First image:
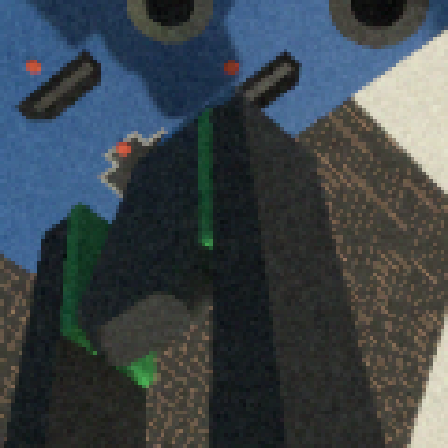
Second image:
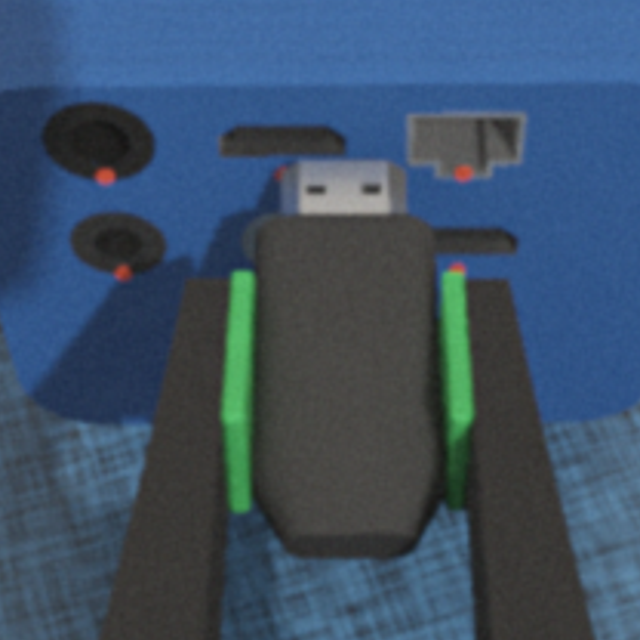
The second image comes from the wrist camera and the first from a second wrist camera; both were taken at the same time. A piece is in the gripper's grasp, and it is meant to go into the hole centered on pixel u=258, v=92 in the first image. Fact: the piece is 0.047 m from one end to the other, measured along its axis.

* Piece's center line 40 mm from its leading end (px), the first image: (152, 294)
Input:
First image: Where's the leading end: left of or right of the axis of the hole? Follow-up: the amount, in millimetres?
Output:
Left, 6.1 mm
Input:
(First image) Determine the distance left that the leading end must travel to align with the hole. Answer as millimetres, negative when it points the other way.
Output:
-6.1
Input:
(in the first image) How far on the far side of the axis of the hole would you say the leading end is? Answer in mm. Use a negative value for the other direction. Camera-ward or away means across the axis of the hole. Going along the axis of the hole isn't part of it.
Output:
4.0
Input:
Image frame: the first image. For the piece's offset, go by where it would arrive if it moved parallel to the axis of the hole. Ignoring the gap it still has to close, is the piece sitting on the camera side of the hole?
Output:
No
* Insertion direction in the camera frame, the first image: [0.11, -0.61, 0.78]
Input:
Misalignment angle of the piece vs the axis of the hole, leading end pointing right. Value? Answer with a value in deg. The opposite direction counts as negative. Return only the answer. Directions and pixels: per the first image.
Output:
4.5
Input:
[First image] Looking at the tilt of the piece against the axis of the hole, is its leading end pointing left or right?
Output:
Right
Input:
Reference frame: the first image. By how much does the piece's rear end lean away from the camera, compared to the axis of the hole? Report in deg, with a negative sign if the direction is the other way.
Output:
-2.8
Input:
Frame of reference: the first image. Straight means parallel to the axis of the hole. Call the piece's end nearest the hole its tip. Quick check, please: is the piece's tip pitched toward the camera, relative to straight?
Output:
No
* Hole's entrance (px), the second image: (282, 140)
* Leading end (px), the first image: (208, 121)
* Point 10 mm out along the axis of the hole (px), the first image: (253, 132)
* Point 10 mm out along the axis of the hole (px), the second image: (279, 206)
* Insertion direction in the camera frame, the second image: [0.00, -0.81, 0.59]
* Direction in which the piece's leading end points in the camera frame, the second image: [-0.02, -0.86, 0.51]
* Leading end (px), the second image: (343, 171)
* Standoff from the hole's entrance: 2.9 mm
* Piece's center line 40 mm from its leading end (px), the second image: (349, 486)
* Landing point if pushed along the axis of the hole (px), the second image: (343, 152)
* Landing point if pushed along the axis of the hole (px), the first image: (210, 110)
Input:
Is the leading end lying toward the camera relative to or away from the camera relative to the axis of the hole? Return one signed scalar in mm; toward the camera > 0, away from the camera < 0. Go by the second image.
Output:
-1.7
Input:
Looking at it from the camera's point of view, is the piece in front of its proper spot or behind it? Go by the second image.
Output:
behind
